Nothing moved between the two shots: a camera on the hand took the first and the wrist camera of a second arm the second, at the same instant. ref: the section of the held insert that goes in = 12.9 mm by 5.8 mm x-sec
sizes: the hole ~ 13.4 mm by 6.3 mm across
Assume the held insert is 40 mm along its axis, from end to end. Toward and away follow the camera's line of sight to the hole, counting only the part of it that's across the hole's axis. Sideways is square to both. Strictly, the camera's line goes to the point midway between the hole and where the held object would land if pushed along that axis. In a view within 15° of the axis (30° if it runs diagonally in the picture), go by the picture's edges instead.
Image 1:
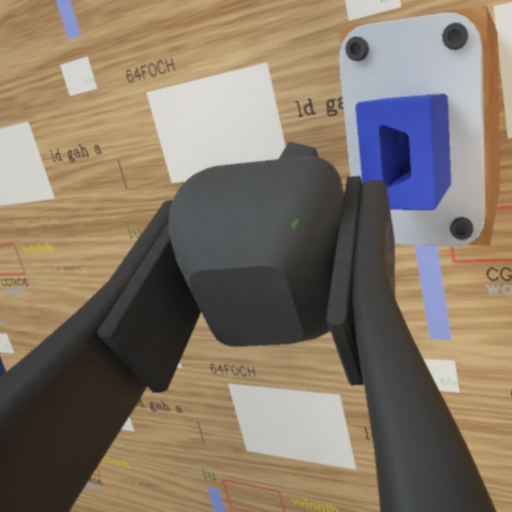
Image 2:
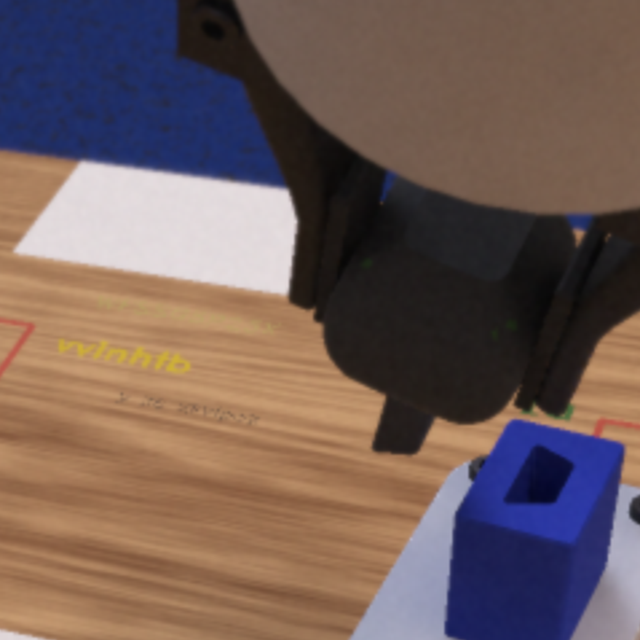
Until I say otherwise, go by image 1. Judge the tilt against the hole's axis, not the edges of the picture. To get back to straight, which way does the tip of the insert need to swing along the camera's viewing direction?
Toward the camera
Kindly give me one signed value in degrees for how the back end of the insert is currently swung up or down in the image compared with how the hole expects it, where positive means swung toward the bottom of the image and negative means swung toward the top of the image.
+21°
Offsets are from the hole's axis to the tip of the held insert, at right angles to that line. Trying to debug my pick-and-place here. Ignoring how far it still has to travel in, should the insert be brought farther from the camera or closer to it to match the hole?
Closer
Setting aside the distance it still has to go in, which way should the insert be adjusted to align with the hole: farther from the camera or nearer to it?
Nearer
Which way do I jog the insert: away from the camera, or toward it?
toward
